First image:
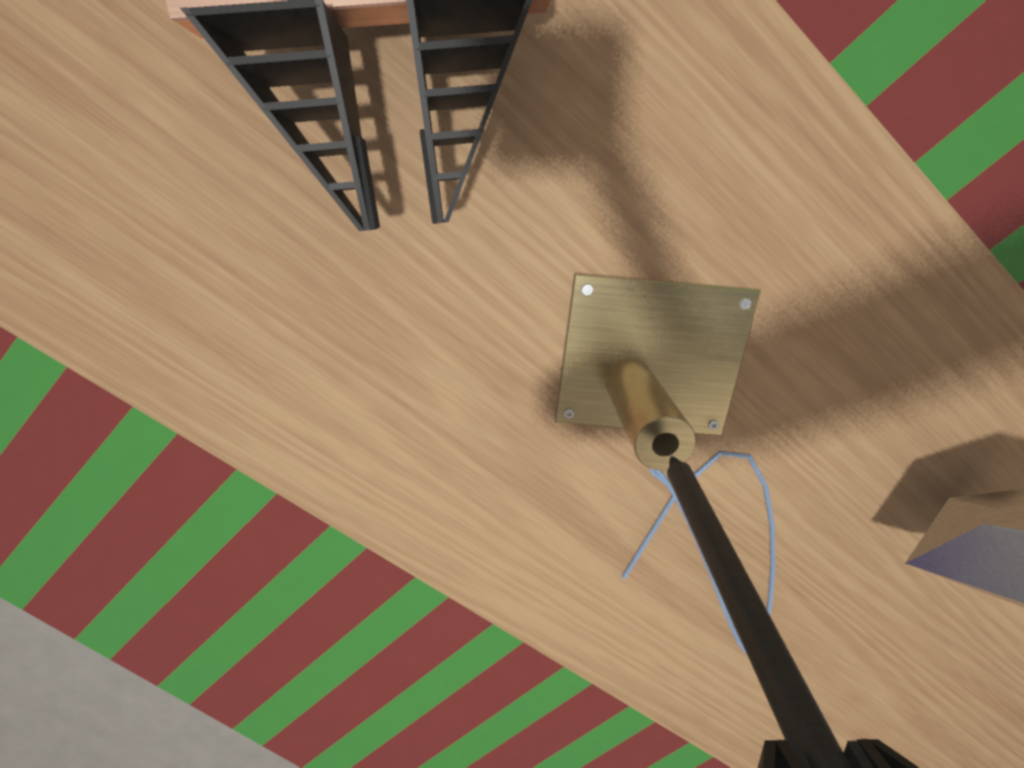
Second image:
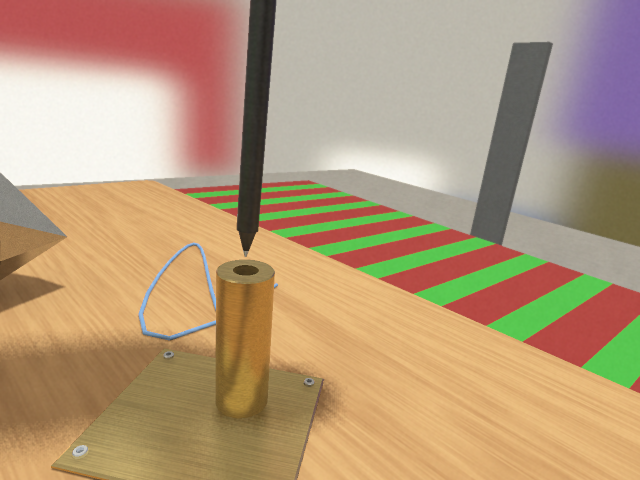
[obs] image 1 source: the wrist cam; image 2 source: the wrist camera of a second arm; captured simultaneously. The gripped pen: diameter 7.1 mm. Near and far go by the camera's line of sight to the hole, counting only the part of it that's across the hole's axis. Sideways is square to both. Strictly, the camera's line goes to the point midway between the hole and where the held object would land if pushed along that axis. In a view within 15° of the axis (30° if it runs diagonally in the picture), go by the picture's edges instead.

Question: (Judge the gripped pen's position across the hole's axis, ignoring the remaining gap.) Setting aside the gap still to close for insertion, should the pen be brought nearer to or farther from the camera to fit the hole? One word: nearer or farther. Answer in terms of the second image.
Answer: nearer
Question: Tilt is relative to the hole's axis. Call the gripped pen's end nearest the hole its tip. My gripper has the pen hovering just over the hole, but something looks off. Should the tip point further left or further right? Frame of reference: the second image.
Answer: Further right.
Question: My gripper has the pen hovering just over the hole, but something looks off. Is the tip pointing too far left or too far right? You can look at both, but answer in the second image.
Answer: Too far left.
